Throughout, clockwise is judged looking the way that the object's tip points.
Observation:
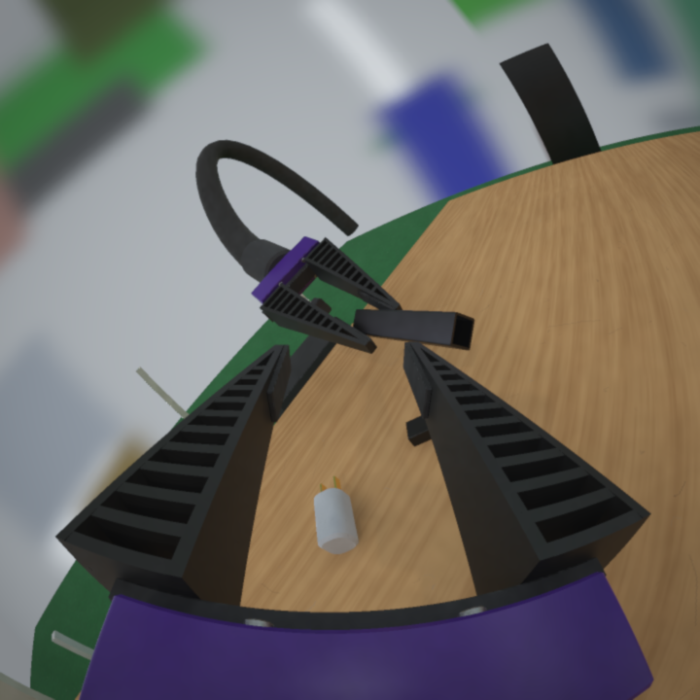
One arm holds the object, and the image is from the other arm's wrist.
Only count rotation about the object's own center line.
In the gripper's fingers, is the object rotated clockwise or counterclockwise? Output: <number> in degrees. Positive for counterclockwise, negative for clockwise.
-29
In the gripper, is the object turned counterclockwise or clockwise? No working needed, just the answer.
Clockwise
